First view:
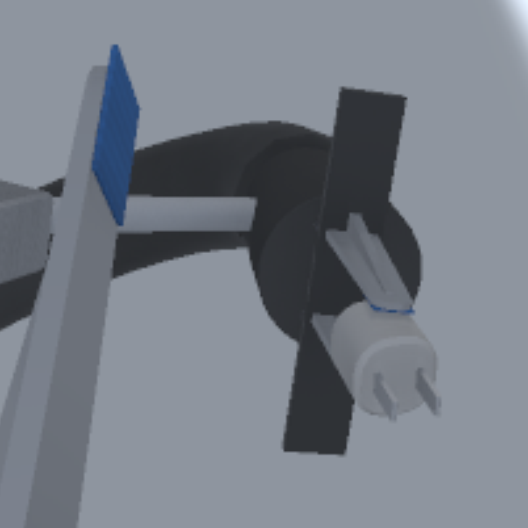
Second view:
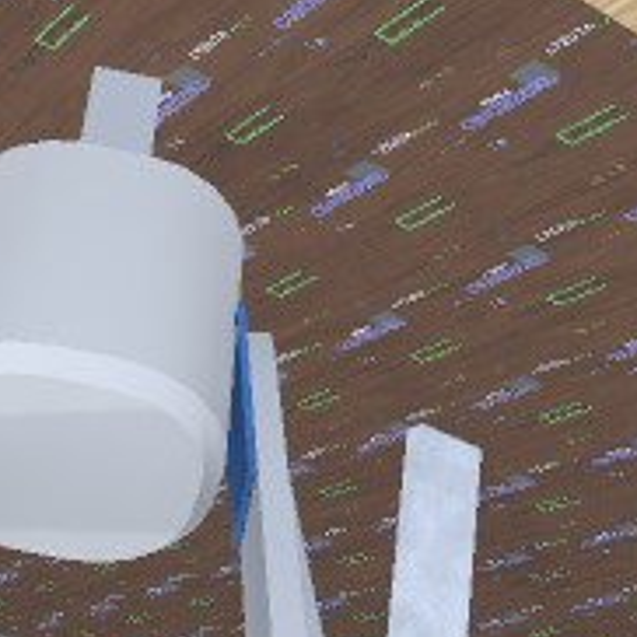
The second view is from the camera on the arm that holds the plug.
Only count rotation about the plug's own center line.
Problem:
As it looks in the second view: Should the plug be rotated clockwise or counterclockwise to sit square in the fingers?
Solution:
counterclockwise

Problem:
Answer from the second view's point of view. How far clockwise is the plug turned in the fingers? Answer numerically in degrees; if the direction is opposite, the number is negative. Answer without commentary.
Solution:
9
